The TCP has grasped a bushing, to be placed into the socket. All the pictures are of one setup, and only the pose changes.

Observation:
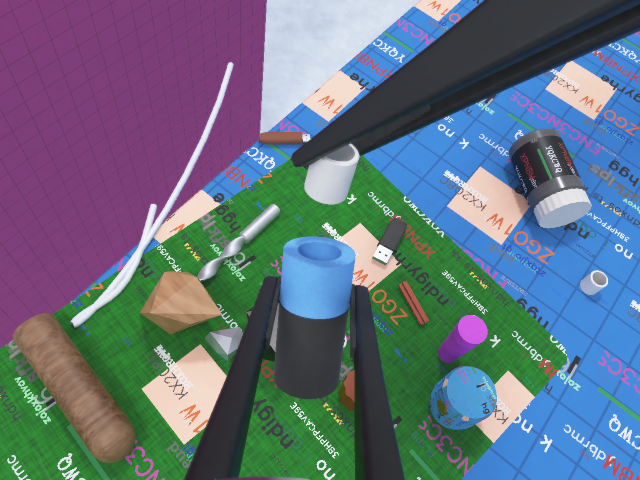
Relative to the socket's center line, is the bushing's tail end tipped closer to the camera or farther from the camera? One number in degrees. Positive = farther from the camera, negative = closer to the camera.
-19

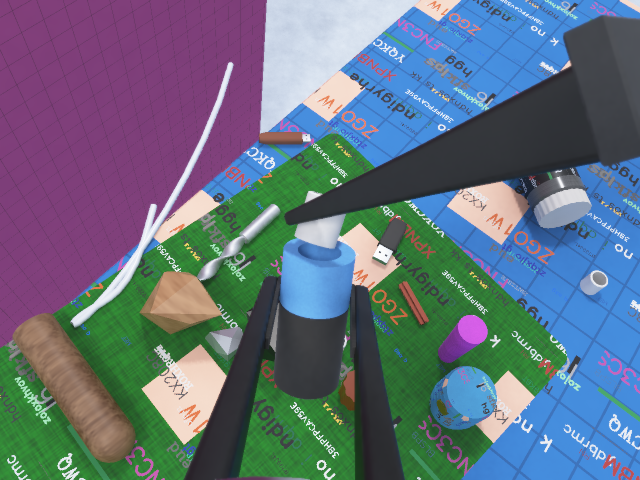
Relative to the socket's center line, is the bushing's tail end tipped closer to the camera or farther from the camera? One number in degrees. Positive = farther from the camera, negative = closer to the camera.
16

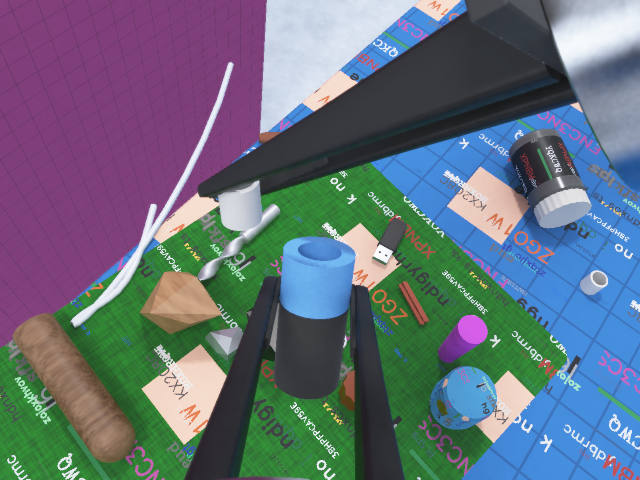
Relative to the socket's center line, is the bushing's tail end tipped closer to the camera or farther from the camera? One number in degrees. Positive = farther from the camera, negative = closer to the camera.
-16

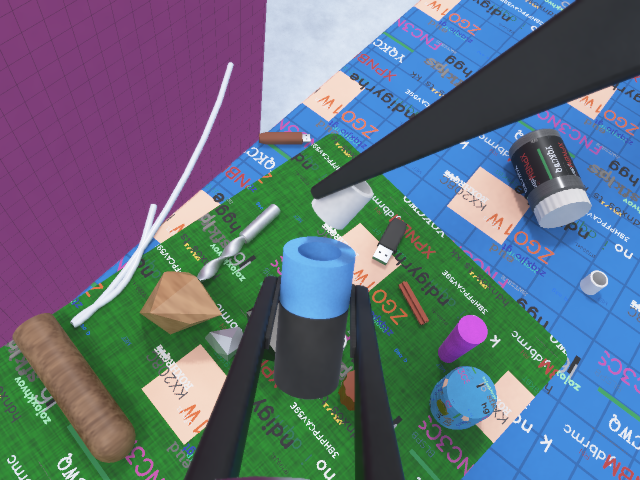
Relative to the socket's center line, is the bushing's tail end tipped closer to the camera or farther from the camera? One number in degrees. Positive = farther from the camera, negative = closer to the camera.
-6

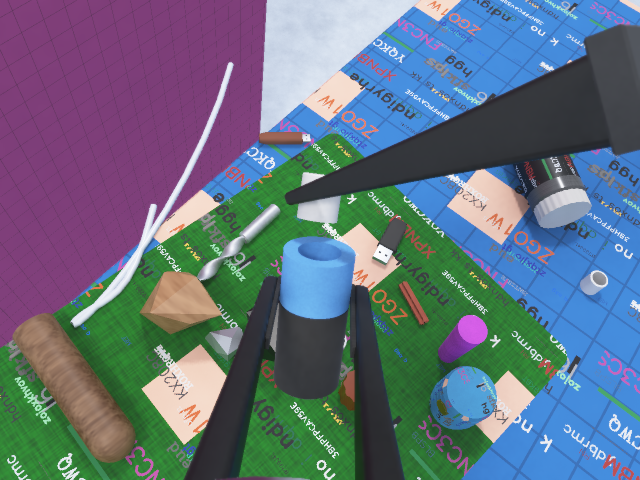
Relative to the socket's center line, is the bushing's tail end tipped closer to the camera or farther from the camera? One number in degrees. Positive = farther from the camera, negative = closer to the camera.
16

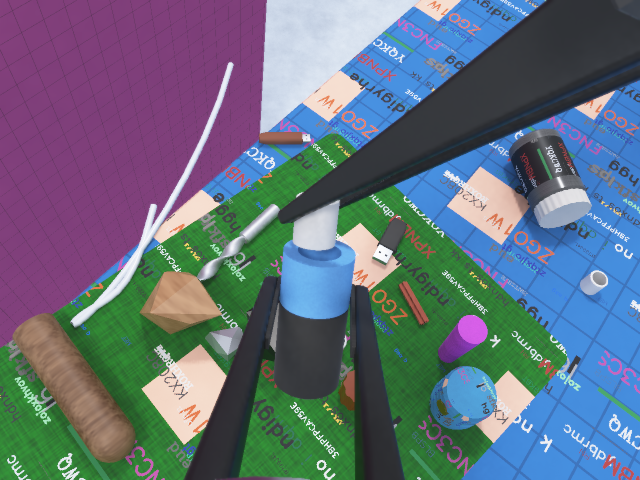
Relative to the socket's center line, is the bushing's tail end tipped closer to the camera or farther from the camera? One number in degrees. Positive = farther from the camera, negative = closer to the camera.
3

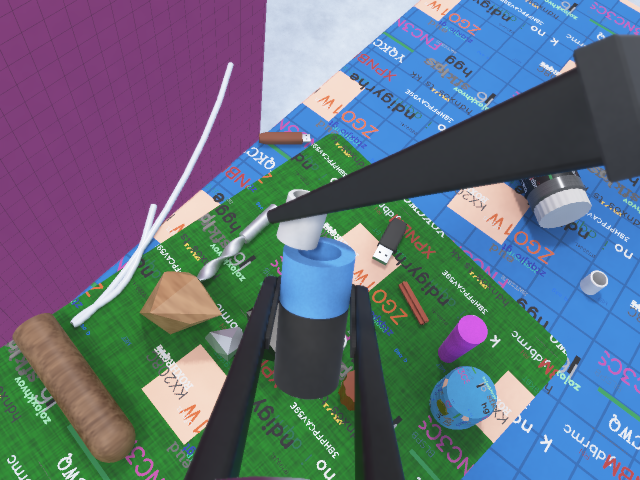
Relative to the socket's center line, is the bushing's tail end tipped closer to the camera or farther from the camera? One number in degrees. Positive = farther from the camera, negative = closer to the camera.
0

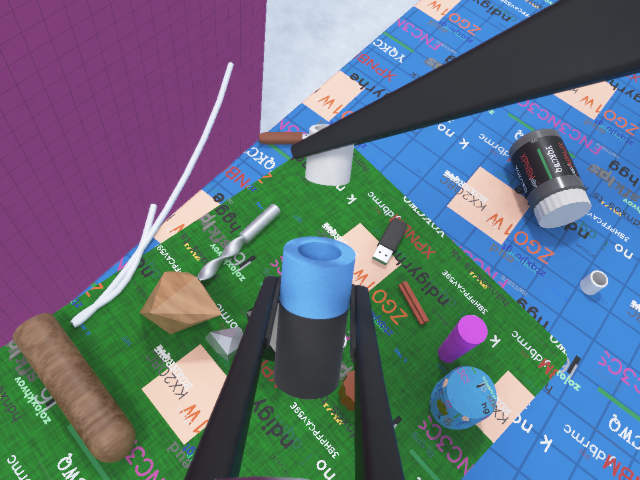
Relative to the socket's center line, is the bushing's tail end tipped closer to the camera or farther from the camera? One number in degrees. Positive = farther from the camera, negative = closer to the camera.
0
